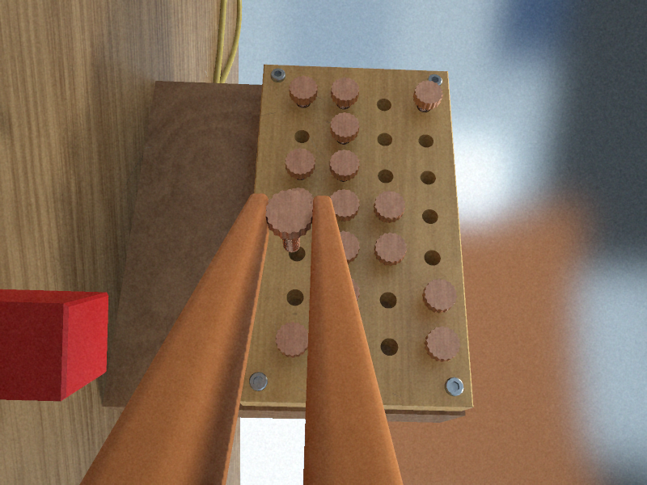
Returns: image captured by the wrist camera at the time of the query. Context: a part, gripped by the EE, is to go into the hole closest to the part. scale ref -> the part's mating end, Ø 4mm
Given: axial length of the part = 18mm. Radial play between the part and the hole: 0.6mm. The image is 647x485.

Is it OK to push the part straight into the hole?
Yes. It's lined up and straight, so slide it straight in.
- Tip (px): [291, 244]
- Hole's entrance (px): [295, 297]
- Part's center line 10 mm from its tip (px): [290, 227]
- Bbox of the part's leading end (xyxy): [282, 236, 300, 252]
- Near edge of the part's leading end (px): [292, 252]
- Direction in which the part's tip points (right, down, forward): [-0.03, 0.37, 0.93]
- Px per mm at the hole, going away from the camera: 3.2
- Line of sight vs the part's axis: 21.3 degrees
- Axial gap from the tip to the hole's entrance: 44.2 mm
